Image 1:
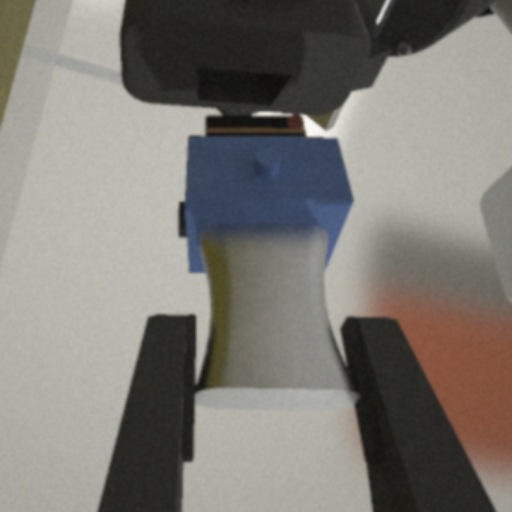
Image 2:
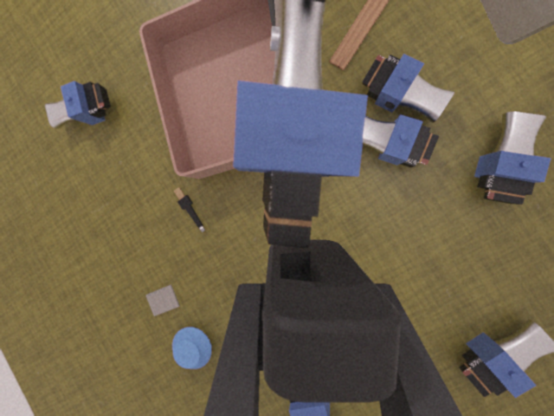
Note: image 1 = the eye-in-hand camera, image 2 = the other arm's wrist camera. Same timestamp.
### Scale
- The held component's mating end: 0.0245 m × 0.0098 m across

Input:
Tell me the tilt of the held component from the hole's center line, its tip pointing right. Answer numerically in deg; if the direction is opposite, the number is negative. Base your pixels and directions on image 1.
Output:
1
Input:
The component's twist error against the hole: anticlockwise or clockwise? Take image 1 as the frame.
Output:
The twist error is anticlockwise.
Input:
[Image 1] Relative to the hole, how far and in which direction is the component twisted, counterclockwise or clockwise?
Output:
It's twisted 6° counterclockwise.
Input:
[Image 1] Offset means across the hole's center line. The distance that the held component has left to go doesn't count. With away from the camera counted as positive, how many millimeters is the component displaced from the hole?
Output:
5.8 mm
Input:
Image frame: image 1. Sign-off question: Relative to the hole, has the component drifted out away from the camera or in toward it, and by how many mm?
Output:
Out away from the camera, 5.8 mm
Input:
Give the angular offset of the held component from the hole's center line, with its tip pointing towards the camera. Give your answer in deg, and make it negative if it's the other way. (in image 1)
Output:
-4
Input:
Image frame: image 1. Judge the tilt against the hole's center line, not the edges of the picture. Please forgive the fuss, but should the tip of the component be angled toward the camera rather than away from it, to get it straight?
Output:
Yes
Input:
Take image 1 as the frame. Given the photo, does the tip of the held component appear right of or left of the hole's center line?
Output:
right
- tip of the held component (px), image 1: (252, 128)
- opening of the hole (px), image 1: (238, 87)
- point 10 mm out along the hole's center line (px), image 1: (240, 114)
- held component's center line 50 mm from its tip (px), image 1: (267, 307)
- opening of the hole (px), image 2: (298, 264)
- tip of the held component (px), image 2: (282, 236)
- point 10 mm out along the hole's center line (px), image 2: (298, 232)
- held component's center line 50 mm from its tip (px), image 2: (296, 48)
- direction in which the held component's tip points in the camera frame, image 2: [-0.07, 0.99, 0.11]
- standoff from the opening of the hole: 9.7 mm
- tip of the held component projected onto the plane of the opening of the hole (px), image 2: (282, 269)
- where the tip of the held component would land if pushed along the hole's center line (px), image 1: (249, 102)
